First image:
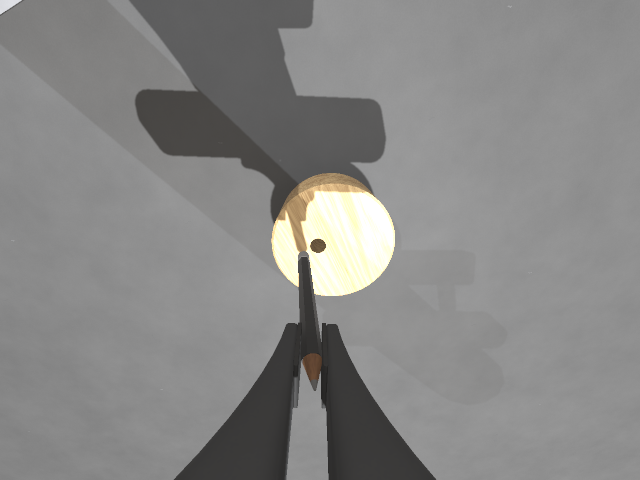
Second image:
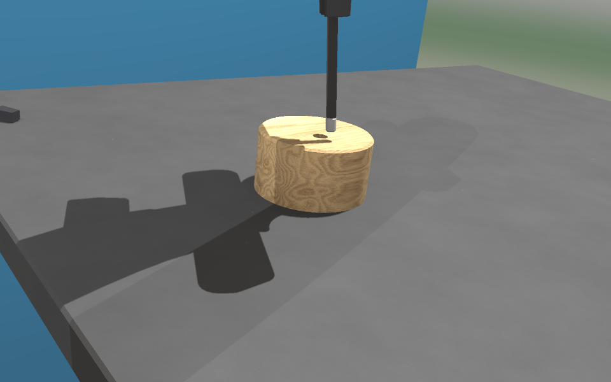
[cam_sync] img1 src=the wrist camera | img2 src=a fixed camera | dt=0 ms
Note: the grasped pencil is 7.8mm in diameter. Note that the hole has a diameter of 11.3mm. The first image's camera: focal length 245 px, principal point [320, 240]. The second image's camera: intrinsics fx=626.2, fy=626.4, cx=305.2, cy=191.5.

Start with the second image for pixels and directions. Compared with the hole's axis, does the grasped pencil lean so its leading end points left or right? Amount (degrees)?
right, 6 deg

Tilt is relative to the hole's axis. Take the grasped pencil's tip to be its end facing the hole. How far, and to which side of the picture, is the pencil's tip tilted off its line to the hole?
6° to the right

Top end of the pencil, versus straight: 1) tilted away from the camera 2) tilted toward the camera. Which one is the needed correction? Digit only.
2

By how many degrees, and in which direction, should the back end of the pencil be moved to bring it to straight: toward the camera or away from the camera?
3°, toward the camera

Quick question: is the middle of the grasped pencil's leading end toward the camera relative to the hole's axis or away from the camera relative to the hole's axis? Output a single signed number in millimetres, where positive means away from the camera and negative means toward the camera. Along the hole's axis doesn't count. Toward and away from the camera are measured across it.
-8.2

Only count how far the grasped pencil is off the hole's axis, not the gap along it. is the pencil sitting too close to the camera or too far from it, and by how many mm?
too close to the camera, 8.2 mm

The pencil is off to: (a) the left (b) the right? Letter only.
b

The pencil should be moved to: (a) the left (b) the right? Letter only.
a

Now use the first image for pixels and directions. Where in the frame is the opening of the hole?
[318, 245]

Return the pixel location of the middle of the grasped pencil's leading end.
[303, 255]

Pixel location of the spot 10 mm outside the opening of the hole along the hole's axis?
[318, 252]

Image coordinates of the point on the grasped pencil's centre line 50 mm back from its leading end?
[306, 294]

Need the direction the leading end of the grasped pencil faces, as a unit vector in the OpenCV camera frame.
[-0.10, -0.32, 0.94]

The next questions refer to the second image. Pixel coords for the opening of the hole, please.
[320, 136]

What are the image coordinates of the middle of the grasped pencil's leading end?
[330, 131]

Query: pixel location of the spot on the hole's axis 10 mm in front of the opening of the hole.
[321, 123]

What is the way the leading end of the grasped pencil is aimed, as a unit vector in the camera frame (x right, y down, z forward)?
[0.00, 0.95, 0.32]

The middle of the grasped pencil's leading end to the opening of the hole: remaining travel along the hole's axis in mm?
7.2 mm

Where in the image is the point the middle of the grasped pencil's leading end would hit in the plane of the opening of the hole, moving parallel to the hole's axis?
[329, 140]

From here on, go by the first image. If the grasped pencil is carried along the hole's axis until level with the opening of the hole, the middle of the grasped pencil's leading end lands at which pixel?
[303, 251]

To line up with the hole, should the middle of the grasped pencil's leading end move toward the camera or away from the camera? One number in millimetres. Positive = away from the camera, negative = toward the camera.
-4.8
